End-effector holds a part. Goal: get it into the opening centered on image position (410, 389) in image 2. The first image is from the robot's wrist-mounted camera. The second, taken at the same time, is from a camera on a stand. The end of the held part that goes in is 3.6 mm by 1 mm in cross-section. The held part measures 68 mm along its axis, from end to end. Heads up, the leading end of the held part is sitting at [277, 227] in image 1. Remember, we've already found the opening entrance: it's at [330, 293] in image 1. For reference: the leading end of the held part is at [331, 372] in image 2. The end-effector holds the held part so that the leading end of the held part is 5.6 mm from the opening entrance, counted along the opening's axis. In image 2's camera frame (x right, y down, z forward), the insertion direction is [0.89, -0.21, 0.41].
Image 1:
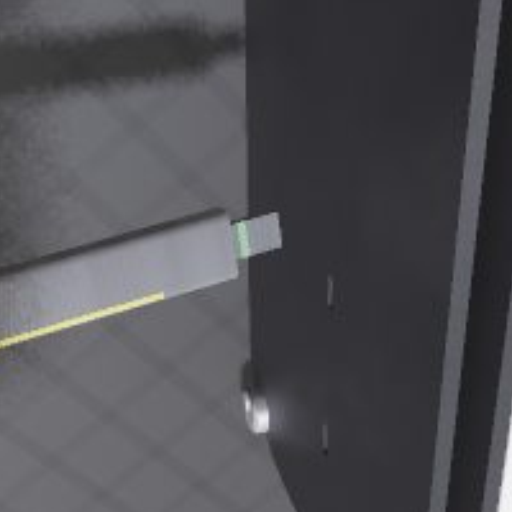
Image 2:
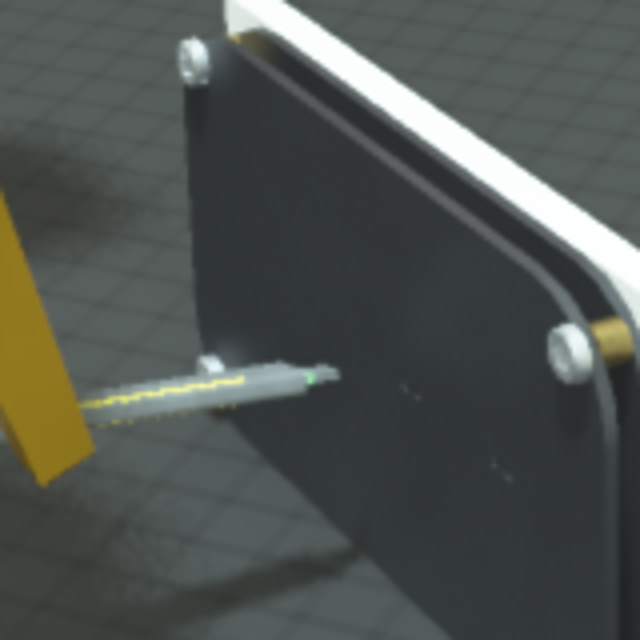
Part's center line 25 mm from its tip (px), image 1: [32, 298]
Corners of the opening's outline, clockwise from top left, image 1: [329, 275], [333, 281], [332, 312], [328, 305]
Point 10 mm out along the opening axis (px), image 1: [236, 311]
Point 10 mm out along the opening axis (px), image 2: [334, 412]
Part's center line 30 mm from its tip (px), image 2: [102, 407]
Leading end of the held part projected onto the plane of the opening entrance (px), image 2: [372, 359]
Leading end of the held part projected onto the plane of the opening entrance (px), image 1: [331, 218]
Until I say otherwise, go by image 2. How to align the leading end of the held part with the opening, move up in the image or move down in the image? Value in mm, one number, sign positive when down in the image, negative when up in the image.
+5
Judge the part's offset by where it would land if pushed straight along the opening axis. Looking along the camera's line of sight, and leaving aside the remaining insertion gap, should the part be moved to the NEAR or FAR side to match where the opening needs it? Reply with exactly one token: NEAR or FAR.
NEAR
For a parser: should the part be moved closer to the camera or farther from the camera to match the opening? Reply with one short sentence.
It should be moved closer to the camera.
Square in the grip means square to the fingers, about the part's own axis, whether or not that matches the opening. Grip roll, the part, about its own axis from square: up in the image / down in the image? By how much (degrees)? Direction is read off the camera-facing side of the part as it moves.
Unclear from this view: probably between 38° up and 7° up. A closer look or another angle would help.
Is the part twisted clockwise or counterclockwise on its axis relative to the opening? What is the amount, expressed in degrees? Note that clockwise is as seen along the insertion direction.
Hard to tell from this view: somewhere between 2° counterclockwise and 32° counterclockwise. A closer look or another angle would help.
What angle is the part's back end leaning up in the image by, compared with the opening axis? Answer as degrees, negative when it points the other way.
+7
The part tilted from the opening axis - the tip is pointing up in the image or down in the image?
Down
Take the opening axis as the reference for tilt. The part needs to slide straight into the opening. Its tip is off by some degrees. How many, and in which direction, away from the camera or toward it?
6 degrees, away from the camera.
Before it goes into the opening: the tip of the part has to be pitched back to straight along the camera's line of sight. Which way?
Toward the lens
